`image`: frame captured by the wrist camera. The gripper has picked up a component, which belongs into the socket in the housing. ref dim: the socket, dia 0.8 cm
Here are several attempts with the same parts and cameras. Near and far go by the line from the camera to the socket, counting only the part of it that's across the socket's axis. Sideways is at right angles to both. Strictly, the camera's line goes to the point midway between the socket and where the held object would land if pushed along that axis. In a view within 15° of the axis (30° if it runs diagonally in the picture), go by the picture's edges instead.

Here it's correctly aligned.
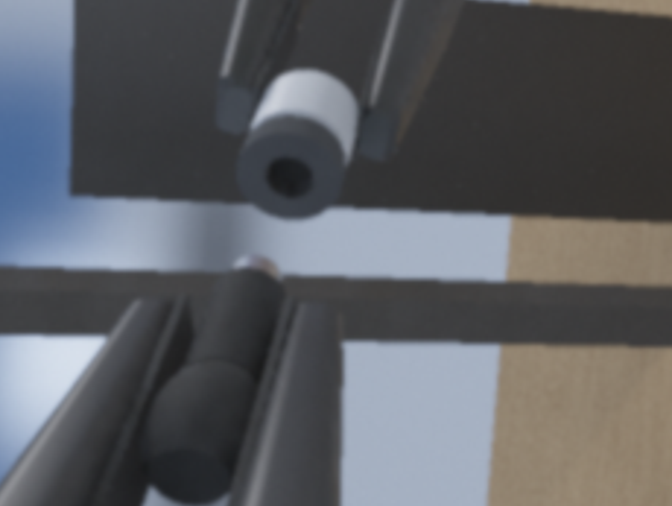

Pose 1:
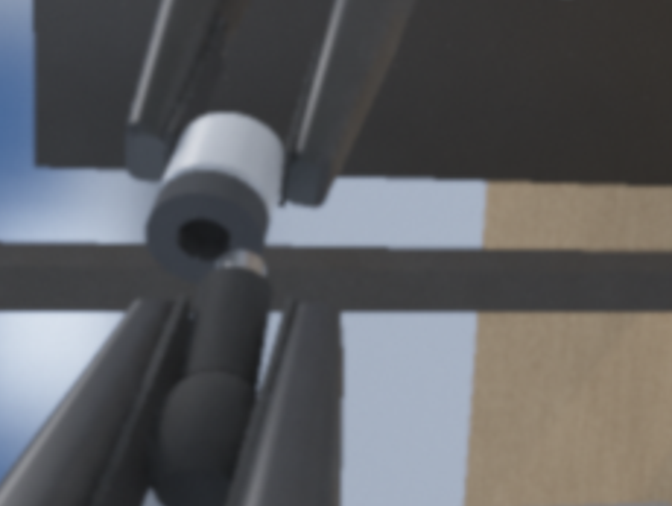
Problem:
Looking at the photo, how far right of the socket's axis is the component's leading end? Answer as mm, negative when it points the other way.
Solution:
6

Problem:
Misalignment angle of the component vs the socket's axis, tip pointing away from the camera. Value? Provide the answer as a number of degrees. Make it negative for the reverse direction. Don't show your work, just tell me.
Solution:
-2.6

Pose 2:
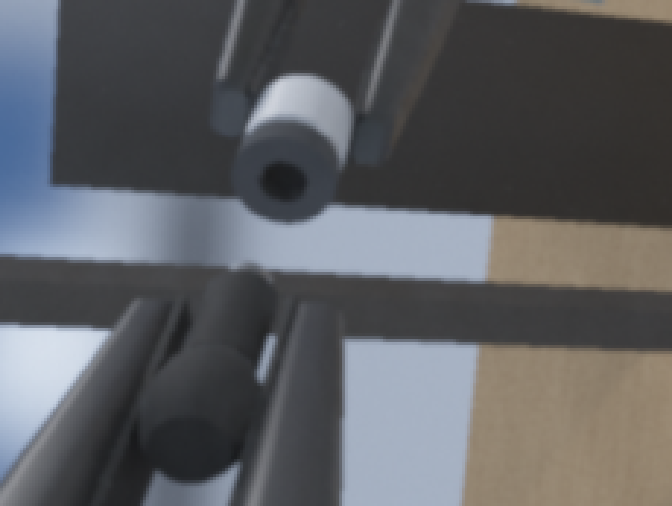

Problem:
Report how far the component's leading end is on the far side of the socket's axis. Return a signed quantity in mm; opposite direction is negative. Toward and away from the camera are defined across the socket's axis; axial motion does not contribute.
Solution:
0

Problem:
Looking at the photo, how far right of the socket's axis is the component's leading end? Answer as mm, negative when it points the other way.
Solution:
0

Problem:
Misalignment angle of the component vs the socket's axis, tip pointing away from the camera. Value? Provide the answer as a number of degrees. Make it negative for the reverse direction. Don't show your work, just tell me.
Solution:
8.7

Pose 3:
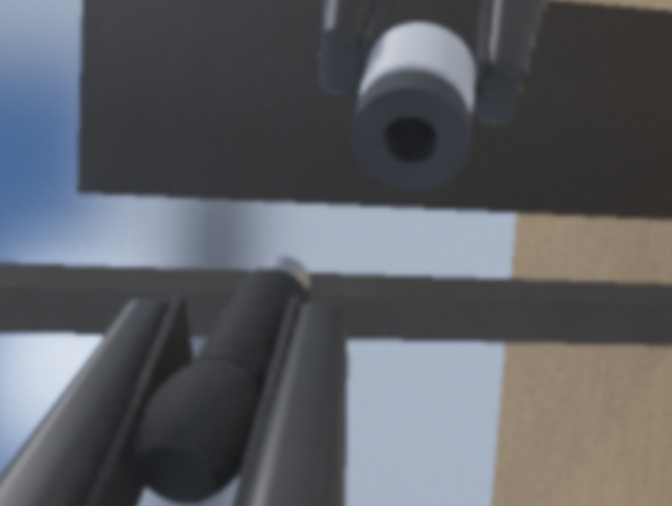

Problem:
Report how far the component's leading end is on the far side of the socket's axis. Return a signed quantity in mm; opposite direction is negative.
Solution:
20

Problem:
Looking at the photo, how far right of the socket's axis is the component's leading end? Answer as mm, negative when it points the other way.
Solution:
-13

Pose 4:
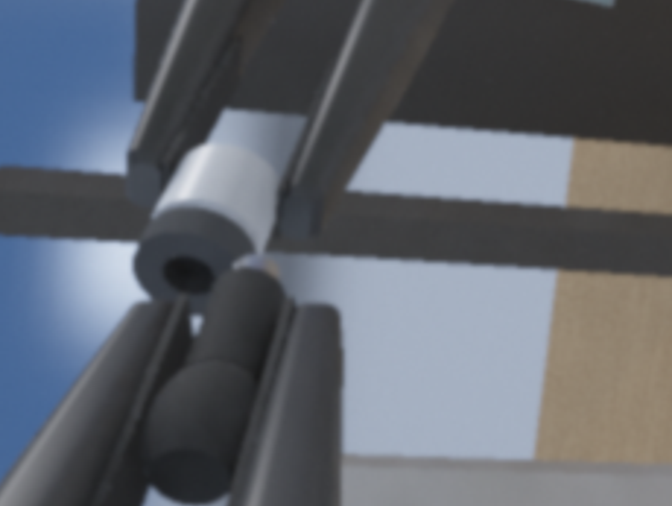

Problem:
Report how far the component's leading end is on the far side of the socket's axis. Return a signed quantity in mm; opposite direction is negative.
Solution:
-9

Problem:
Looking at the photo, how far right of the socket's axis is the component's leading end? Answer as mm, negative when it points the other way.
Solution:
9

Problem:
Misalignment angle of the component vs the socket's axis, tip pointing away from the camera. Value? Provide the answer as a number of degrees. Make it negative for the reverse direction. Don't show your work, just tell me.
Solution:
6.3

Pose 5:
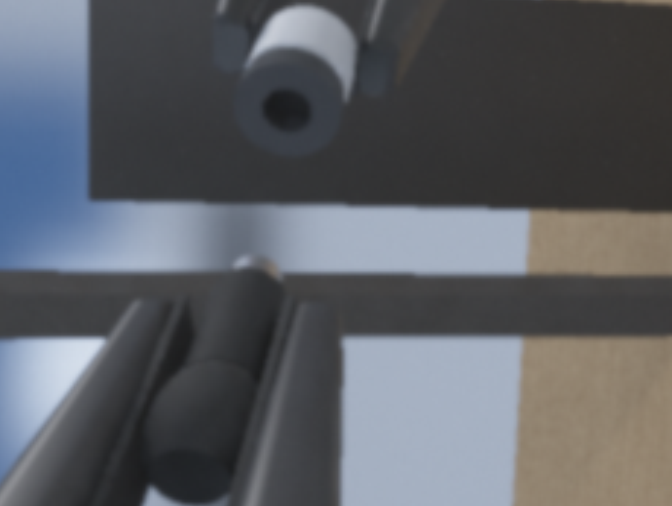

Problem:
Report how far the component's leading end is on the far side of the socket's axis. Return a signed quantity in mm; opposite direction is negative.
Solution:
10

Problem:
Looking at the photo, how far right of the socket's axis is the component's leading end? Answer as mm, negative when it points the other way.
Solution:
4

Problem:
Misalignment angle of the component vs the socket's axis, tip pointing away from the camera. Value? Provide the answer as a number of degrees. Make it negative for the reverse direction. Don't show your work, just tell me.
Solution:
0.0

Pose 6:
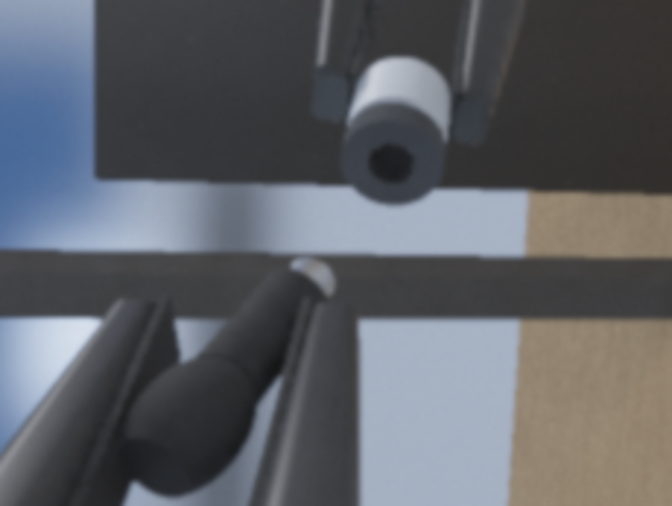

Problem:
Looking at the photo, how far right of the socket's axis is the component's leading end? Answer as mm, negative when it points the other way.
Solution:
-8
